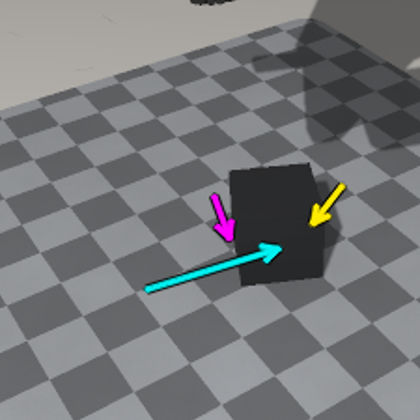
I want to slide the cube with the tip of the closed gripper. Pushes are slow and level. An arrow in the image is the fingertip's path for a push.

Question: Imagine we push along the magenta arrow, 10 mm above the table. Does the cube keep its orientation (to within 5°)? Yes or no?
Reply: No
